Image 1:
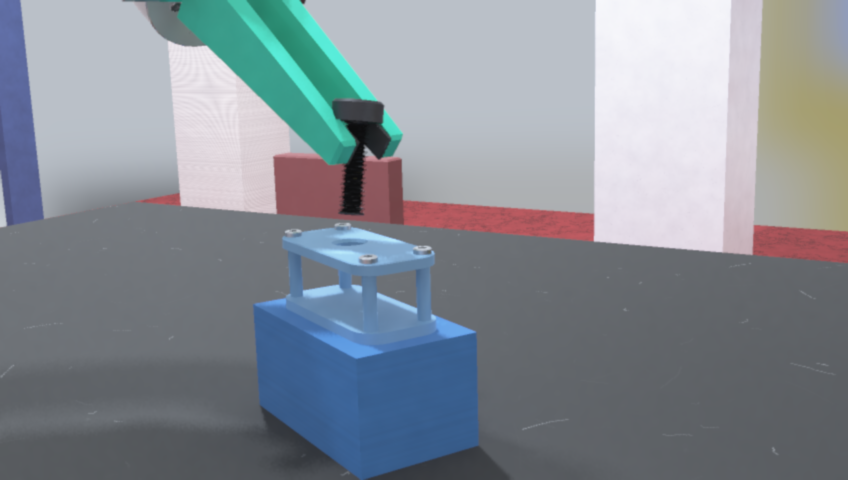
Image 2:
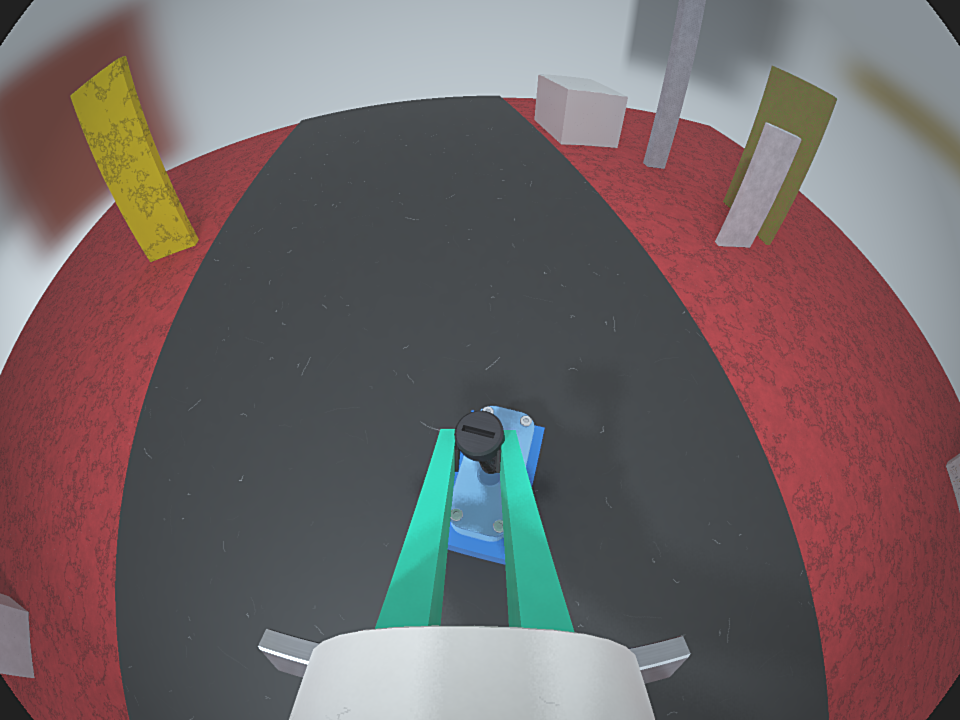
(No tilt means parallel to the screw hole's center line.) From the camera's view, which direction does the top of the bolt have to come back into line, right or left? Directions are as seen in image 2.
Right

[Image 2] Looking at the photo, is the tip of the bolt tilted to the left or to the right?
To the right.

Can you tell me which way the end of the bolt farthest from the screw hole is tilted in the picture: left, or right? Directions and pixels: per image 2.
Left

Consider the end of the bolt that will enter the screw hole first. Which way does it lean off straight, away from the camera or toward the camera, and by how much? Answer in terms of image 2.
Away from the camera, 2°

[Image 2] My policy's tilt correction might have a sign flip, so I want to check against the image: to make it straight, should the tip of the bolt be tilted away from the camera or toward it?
The tip should be tilted toward the camera.

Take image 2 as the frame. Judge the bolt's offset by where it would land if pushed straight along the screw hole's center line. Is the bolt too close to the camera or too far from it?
Too far
